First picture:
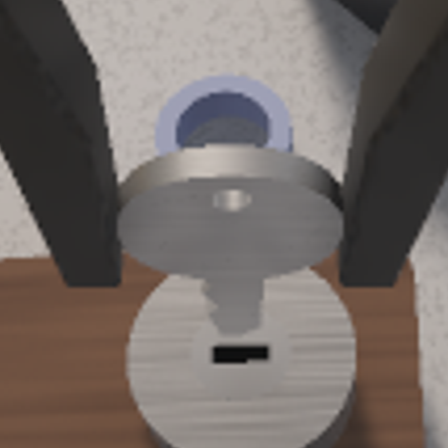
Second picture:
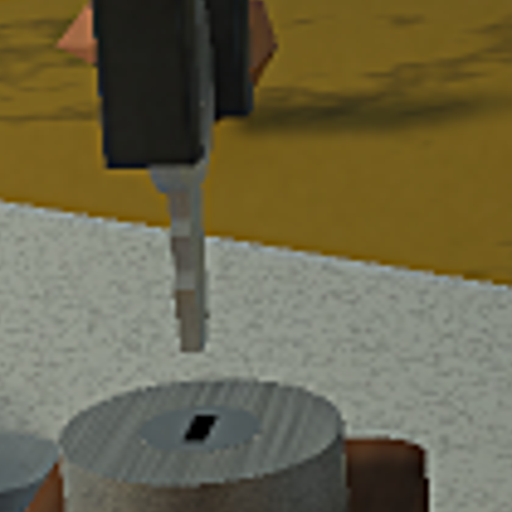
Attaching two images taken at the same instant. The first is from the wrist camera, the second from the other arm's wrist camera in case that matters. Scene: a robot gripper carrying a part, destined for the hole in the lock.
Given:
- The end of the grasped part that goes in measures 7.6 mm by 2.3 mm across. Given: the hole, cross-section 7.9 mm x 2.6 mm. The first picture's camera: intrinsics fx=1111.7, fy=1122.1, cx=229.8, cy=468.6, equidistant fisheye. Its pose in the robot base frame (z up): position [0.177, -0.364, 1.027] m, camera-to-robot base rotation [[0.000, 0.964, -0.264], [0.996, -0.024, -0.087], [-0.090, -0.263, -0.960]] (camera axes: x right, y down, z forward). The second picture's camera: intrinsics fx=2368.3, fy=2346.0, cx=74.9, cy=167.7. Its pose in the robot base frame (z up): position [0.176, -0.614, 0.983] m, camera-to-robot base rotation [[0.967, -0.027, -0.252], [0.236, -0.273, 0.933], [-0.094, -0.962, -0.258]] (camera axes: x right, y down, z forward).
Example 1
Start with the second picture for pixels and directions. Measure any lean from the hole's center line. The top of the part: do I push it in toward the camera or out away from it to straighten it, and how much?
In toward the camera, 5 degrees
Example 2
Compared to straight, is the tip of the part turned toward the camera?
Yes
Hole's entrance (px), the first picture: (240, 353)
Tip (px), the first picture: (230, 327)
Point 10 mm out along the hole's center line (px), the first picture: (234, 325)
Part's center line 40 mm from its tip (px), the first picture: (230, 167)
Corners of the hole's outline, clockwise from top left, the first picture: (211, 345), (269, 343), (270, 361), (211, 363)
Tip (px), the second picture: (193, 350)
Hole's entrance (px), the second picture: (200, 428)
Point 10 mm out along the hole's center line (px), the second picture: (192, 344)
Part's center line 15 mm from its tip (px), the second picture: (185, 217)
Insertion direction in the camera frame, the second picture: [0.09, 0.96, 0.26]
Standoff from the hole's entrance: 9 mm
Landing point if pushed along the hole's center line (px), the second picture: (200, 430)
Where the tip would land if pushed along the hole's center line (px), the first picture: (236, 354)
